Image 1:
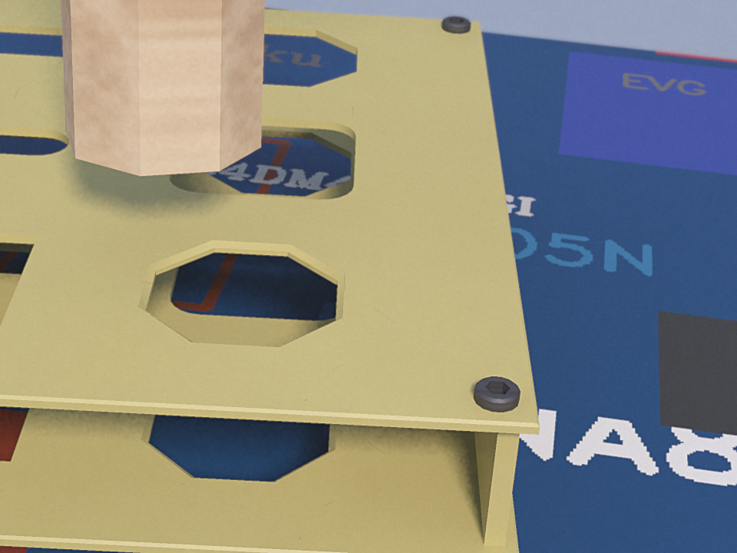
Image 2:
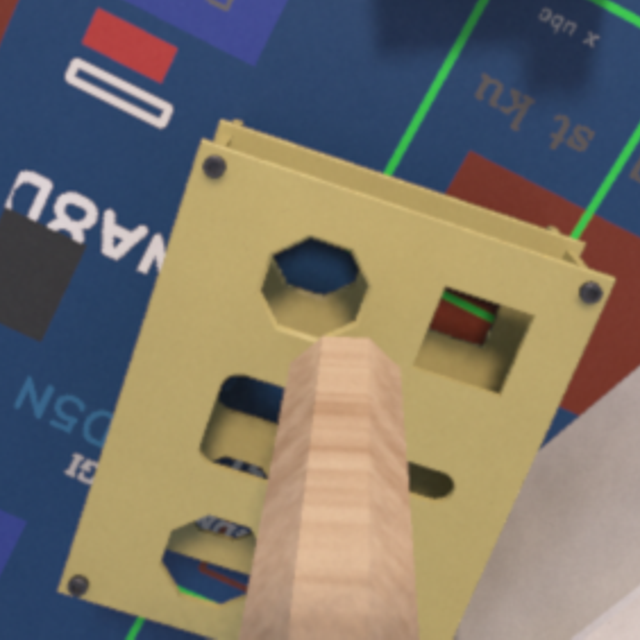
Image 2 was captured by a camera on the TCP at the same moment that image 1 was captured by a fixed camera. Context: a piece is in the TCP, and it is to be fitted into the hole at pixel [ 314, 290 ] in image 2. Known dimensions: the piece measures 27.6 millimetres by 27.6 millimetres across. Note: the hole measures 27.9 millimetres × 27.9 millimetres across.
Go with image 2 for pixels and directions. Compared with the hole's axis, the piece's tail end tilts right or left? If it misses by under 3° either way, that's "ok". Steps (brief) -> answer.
Tip at (344, 385)
50 mm back along its center line: (333, 577)
If it were straight, that would be at (339, 562)
The difference has a component of 4.3 px left
At about 5.68 px/mm, that's 4.3 / 5.68 = 0.8 mm
Its tail end leans asin(0.8 / 50) = 1° that way, so its tip points right
=> ok
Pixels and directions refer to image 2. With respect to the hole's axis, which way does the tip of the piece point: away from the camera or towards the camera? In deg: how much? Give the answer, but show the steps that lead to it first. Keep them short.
If it were straight, the piece would be seen about 35° from end-on
It's seen about 38° from end-on
Its tail end leans 38 - 35 = 3° away from the camera, so its tip points towards the camera
=> towards, 3°
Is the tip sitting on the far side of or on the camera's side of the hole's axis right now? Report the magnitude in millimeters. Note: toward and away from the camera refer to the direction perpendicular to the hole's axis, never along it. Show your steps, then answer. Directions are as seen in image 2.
Image 2: tip at (344, 385), hole at (314, 290)
Image 1: tip at (162, 138), hole at (244, 290)
Let g be the gap along the axis, d the offset away from image 2's camera, and s the offset to the right in image 2
s ≈ 9.9 mm
In image 2 it looks 21.8 mm out along the axis: 0.46 g + 0.89 d - 0.05 s = 21.8
In image 1 it looks 22.7 mm out along the axis: 0.86 g + 0.5 d - 0.1 s = 22.7
Solving: g = 18.6 mm, d = 15.5 mm
=> far side, 15.5 mm
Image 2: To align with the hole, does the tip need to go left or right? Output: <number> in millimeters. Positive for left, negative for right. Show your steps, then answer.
Tip at (344, 385), hole at (314, 290)
Gap along the axis ≈ 18.3 mm
Pushed straight in, it lands at (345, 344)
Its miss has a component of 35.5 px right
Scale that way ≈ 3.6 px/mm
Offset = 35.5 / 3.6 = 9.9 mm
=> 9.9
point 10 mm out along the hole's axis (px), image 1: (245, 232)
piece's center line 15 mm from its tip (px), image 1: (162, 42)
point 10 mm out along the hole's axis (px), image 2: (311, 308)
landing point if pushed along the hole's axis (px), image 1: (164, 244)
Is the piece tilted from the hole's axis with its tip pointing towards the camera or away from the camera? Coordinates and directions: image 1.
towards
